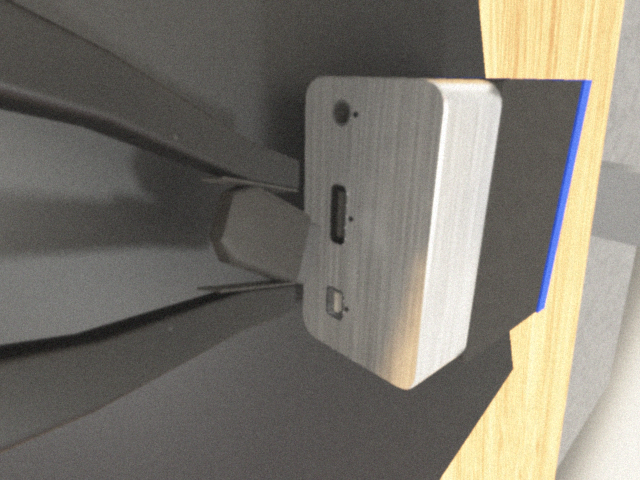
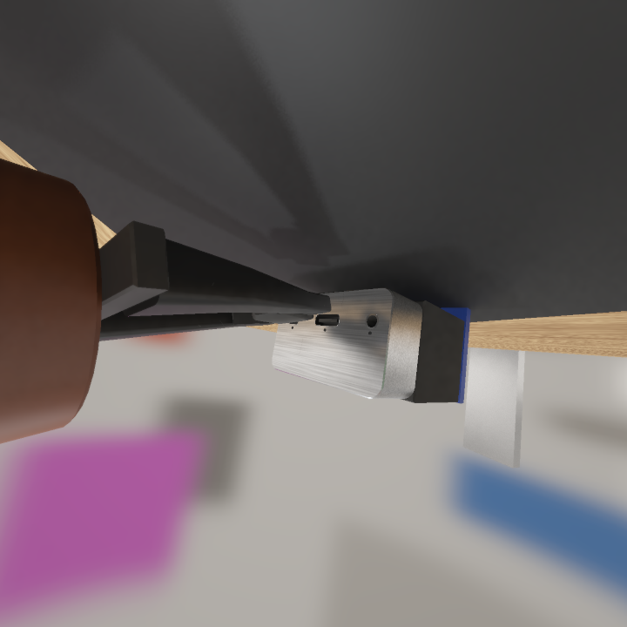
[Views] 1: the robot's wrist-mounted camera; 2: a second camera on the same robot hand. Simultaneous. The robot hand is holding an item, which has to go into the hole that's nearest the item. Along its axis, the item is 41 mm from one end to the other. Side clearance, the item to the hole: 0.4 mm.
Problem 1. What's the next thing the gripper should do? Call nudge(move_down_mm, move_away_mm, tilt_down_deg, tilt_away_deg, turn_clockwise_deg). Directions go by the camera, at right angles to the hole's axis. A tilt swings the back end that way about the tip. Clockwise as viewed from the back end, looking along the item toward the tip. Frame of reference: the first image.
nudge(-10.5, -4.5, 26, 19, 13)
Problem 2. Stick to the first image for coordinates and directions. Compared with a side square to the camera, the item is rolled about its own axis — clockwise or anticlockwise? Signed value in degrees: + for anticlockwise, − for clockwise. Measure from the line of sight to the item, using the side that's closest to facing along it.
15
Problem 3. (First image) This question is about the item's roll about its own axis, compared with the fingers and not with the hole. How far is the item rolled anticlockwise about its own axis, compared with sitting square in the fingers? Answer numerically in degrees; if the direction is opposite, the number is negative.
-2
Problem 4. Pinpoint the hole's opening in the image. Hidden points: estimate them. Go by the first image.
(338, 214)
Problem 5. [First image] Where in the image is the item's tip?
(308, 254)
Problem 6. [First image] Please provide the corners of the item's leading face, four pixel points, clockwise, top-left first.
(307, 225), (322, 225), (309, 284), (294, 282)
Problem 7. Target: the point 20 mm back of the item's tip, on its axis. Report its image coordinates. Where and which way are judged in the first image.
(271, 237)
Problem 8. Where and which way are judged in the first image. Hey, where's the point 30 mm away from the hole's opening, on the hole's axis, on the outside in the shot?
(271, 231)
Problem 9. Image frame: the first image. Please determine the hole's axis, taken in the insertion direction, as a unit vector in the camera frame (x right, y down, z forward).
[0.73, -0.21, 0.65]
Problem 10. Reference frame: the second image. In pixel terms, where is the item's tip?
(298, 315)
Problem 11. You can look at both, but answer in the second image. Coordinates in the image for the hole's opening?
(326, 320)
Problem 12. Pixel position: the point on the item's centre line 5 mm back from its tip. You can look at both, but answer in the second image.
(295, 315)
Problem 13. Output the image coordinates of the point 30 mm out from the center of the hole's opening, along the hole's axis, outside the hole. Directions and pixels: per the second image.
(289, 309)
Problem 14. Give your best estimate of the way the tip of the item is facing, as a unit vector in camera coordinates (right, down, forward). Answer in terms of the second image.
[0.31, 0.11, 0.94]
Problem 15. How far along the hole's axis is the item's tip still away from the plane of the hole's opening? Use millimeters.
14 mm
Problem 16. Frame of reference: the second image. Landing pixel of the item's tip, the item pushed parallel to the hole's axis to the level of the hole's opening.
(314, 320)
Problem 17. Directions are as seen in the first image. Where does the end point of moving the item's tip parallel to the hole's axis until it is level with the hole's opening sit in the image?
(337, 245)
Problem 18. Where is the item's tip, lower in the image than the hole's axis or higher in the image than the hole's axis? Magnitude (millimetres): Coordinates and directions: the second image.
2 mm lower
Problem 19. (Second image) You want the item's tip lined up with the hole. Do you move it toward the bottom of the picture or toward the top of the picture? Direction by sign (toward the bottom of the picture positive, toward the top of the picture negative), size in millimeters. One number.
-2
